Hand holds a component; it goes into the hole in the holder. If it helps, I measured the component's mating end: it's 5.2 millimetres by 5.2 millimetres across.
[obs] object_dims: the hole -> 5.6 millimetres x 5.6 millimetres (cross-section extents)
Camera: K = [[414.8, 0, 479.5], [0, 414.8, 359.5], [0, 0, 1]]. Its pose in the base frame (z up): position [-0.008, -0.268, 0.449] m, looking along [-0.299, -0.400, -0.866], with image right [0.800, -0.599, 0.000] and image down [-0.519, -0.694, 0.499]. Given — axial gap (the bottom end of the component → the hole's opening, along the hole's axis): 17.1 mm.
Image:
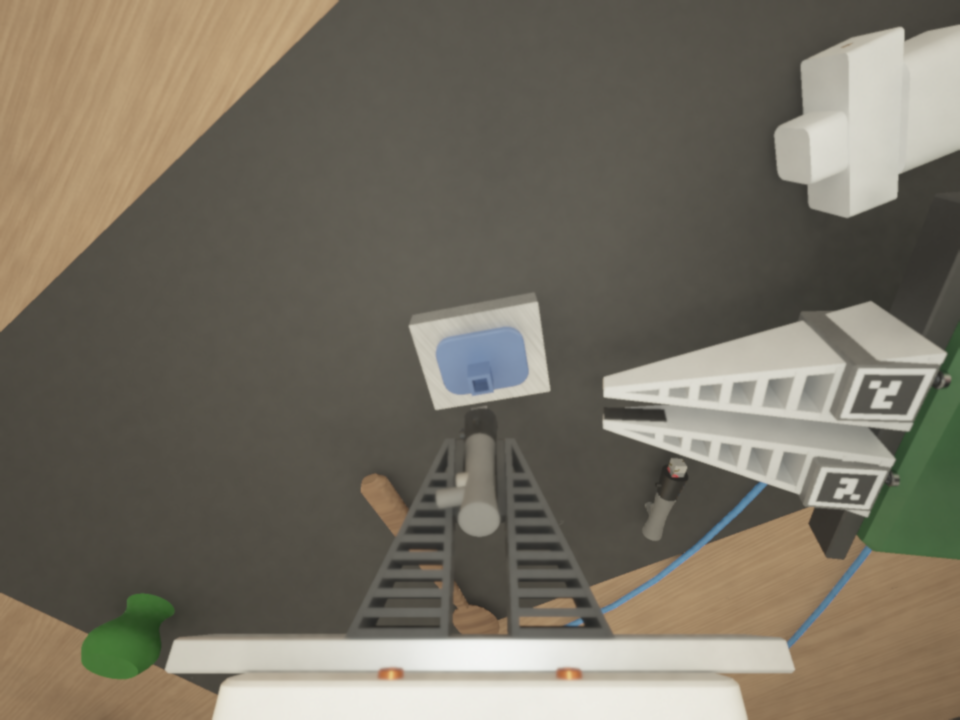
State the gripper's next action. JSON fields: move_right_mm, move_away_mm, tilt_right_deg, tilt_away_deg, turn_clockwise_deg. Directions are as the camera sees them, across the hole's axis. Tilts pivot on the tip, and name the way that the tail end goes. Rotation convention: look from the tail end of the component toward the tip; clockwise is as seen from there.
{"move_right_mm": 0.0, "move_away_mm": 0.0, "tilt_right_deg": 1, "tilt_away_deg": 8, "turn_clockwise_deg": 0}
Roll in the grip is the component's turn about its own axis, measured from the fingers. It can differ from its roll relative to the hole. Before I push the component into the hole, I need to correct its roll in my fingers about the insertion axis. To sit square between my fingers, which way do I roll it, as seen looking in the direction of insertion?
Clockwise
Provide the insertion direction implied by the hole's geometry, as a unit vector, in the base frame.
[0.00, 0.00, -1.00]
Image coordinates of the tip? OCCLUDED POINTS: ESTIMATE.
[480, 413]
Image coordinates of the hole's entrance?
[480, 385]
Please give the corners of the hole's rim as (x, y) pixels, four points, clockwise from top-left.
[471, 380], [486, 377], [489, 390], [474, 392]
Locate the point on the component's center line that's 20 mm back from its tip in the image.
[480, 447]
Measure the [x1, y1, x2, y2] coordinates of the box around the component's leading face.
[471, 405, 489, 421]
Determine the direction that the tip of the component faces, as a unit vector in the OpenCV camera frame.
[0.01, -0.37, 0.93]
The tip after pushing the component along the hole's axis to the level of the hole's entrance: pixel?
[480, 385]
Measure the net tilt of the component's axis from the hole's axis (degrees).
9
